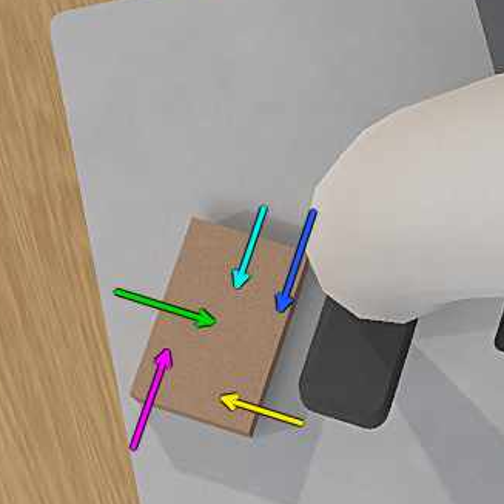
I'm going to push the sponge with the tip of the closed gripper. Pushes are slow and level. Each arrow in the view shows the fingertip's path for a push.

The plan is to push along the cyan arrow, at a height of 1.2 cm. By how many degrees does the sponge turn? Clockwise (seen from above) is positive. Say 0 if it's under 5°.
0
